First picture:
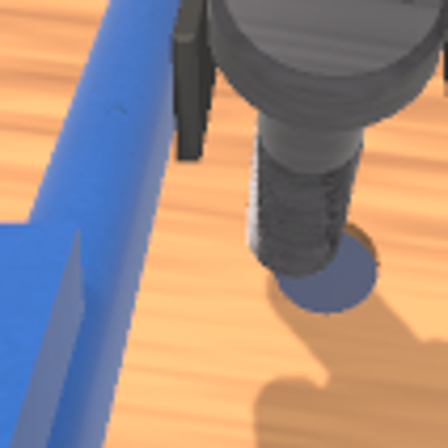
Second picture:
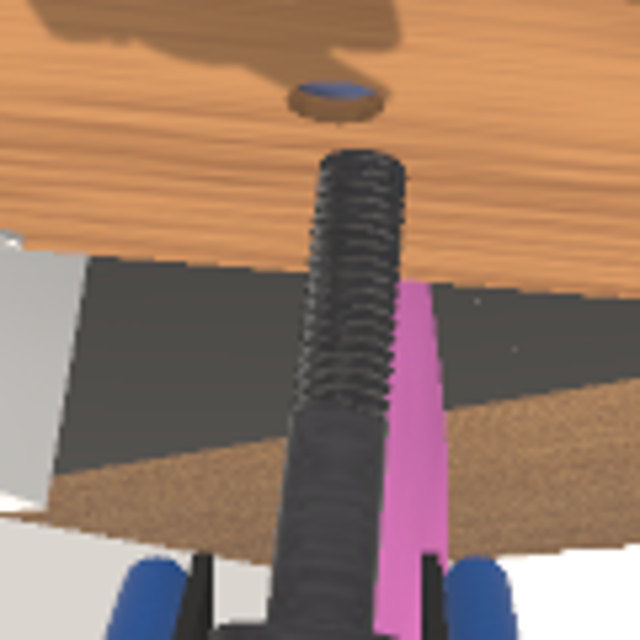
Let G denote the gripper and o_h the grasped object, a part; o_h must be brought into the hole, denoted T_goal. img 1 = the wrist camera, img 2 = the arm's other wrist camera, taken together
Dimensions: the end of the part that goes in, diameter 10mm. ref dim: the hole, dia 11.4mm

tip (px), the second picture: [363, 167]
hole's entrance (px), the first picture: [326, 264]
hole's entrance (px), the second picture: [335, 103]
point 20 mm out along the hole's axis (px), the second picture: [324, 280]
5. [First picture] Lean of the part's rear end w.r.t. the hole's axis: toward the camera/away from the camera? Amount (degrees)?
toward, 4 deg
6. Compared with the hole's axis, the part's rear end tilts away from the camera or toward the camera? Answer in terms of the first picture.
toward
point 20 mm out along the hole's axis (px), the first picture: [332, 176]
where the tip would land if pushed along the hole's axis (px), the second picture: [366, 103]
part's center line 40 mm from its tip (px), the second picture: [324, 574]
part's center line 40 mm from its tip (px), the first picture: [321, 55]
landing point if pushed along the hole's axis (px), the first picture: [293, 266]
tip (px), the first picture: [294, 234]
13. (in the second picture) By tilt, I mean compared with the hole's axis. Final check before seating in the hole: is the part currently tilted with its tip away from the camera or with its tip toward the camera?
It is tilted with its tip 4° away from the camera.
